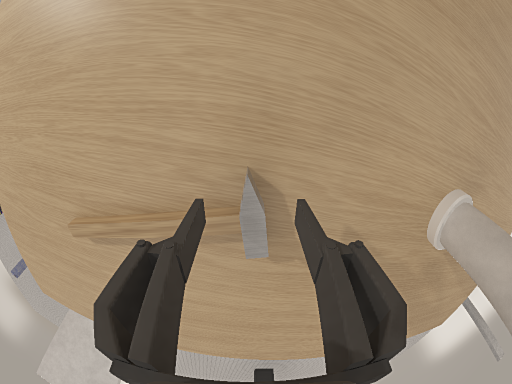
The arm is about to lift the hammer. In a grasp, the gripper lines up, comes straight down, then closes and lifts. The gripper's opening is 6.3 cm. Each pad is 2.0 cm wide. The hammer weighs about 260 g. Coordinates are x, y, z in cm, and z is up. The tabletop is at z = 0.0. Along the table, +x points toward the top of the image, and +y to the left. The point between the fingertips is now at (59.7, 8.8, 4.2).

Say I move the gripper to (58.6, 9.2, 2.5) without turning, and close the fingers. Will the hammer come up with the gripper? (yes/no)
no
